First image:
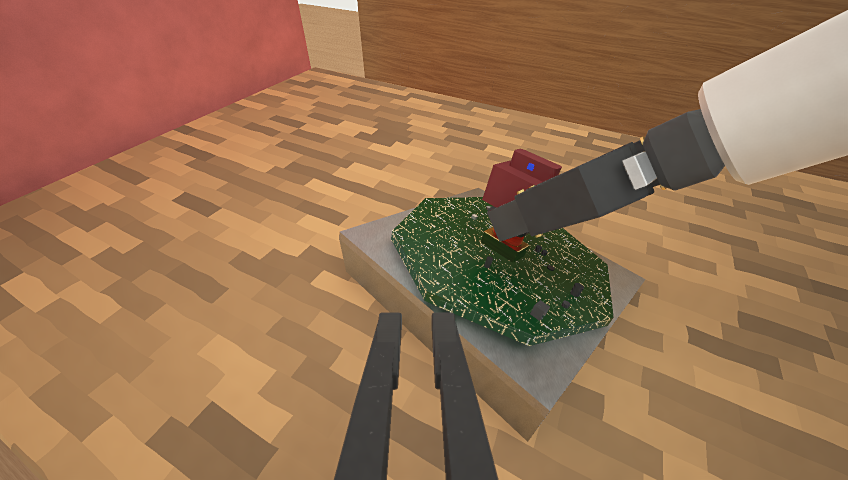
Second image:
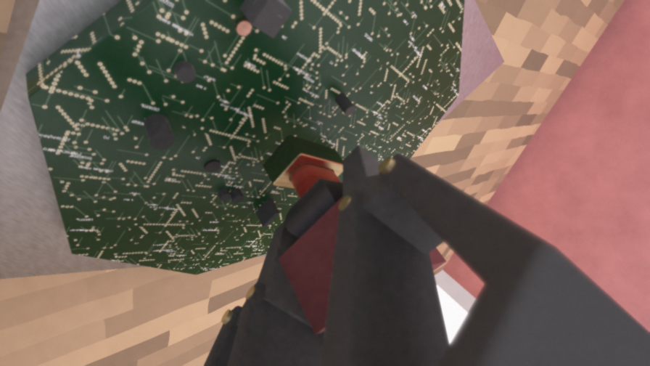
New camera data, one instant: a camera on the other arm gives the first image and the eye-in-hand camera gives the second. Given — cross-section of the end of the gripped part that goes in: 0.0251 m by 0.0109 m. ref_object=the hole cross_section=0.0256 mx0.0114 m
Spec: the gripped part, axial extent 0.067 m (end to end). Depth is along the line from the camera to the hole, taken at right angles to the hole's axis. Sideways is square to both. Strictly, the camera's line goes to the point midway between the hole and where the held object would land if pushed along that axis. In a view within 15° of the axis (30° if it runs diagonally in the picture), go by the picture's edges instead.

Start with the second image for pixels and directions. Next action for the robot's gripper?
It's lined up and straight, so push it straight in.
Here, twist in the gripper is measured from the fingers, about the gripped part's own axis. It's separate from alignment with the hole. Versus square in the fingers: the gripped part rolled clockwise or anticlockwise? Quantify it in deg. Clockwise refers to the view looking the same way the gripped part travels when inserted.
0 deg
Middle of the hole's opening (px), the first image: (506, 237)
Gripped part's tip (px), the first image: (506, 237)
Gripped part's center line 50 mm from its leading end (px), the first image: (529, 180)
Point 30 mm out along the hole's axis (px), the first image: (519, 204)
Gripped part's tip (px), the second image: (312, 175)
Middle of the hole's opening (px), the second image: (312, 175)
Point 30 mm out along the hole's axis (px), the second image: (348, 233)
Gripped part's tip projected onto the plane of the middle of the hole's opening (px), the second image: (312, 175)
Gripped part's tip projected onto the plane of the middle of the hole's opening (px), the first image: (506, 237)
